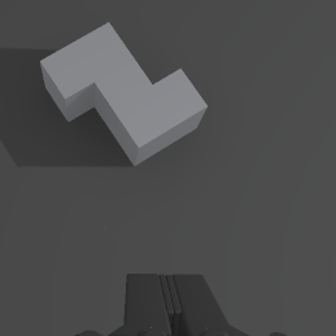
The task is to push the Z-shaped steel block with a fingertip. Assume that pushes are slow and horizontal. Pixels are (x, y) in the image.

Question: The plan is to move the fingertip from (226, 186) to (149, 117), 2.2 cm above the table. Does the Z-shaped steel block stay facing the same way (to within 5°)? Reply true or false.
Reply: true
